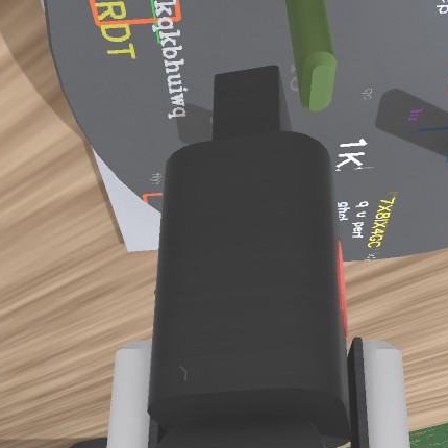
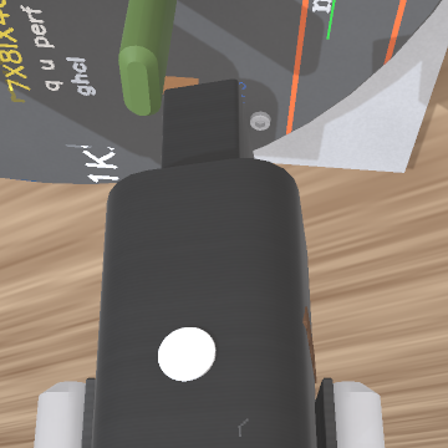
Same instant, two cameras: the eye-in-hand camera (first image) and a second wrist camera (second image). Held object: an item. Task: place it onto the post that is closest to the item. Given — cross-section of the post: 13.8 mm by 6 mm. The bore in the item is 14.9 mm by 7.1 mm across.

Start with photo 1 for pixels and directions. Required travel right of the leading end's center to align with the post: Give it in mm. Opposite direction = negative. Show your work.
Leading end at [256, 110], post at [318, 89]
Gap along the axis ≈ 5.5 mm
Pushed straight on, it lands at [254, 87]
Its miss has a component of 64.0 px left
Scale that way ≈ 5.5 px/mm
Offset = 64.0 / 5.5 = 11.6 mm
Answer: 11.6

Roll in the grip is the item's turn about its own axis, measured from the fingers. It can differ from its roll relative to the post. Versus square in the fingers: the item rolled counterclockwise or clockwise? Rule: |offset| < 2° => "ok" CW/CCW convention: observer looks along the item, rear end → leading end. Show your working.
Across its leading end, its midline runs from [226, 115] to [287, 106]
Square in the fingers, that would run from [225, 110] to [287, 110]
So it's rolled about 11° counterclockwise
Answer: Counterclockwise

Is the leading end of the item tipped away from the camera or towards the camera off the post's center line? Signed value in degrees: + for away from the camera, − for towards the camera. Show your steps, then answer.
If it were straight, the item would be seen about 46° from end-on
It's seen about 45° from end-on
Its rear end leans 46 - 45 = 1° towards the camera, so its leading end points away from the camera
Answer: 1

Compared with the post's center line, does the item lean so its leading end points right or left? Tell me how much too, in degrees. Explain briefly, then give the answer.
Leading end at [256, 110]
50 mm back along its center line: [256, 369]
If it were straight, that would be at [286, 369]
The difference has a component of 30.1 px left
At about 6.68 px/mm, that's 30.1 / 6.68 = 4.5 mm
Its rear end leans asin(4.5 / 50) = 5° that way, so its leading end points right
Answer: 5° right

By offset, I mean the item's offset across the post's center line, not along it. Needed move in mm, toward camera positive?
-3.3 mm

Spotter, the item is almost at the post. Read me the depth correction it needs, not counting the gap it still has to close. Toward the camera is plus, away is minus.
-3.3 mm

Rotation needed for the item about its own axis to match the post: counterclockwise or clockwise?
Clockwise
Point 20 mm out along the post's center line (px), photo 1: [333, 177]
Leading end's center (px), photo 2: [212, 129]
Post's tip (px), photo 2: [139, 89]
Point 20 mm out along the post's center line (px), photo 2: [121, 193]
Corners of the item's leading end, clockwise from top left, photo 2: [162, 88], [237, 76], [256, 166], [190, 175]
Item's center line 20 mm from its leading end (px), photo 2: [212, 237]
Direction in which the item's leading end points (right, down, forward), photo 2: [0.00, -0.93, 0.38]
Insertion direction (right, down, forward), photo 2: [0.09, -0.92, 0.38]
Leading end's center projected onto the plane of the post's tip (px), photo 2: [215, 102]
